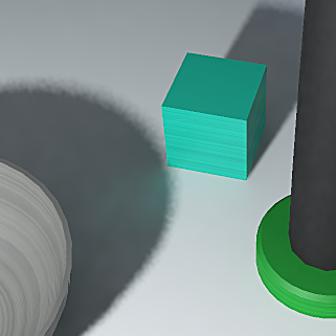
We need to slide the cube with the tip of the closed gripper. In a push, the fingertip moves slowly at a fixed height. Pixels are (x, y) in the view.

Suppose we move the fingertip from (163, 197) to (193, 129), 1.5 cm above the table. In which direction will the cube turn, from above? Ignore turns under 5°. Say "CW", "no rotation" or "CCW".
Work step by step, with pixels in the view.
In the view, it goes mostly up.
The center of mass is at (216, 116). Projected to the push's height, it's at (217, 130).
The push's line passes left of the center of mass.
Pushing up, left of the center of mass, turns it clockwise.
Answer: CW
